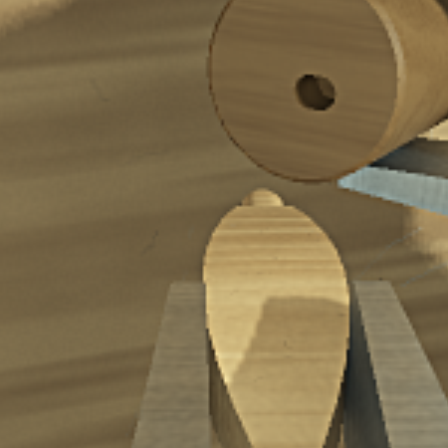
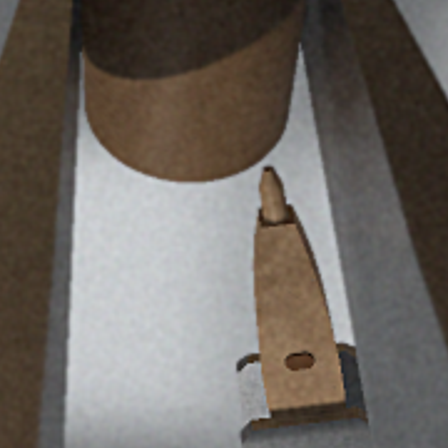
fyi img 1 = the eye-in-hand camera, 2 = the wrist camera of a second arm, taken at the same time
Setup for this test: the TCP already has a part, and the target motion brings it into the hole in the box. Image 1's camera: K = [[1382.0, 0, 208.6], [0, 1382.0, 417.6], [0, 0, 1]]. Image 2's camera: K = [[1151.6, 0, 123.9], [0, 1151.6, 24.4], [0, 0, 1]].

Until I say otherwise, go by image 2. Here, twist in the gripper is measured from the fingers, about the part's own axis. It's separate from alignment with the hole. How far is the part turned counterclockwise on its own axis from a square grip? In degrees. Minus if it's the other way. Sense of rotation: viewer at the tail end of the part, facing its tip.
0
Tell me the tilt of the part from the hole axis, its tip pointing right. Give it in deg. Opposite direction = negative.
-15
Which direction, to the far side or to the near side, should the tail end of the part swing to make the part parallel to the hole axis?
Far side
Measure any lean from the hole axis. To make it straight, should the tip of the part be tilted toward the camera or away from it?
The tip should be tilted 28° toward the camera.
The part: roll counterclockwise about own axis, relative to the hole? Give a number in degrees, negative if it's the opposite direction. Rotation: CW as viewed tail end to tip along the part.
+1
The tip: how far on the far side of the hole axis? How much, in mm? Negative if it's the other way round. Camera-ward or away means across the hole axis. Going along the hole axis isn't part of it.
+1.9
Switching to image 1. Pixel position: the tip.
(260, 194)
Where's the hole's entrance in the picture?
(314, 92)
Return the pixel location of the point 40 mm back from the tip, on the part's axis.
(283, 425)
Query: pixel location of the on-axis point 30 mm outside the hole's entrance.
(177, 151)
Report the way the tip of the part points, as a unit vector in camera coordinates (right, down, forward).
[-0.02, -0.60, 0.80]
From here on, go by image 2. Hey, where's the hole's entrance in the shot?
(199, 115)
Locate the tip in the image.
(268, 168)
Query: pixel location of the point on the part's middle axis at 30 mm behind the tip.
(303, 381)
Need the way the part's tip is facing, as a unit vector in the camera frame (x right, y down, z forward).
[-0.18, -0.94, -0.27]
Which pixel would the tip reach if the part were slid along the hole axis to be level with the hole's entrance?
(276, 111)
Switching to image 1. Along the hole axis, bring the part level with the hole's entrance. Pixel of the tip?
(303, 172)
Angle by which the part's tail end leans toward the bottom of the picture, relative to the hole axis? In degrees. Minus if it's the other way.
+25
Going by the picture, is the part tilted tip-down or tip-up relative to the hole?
tip-up
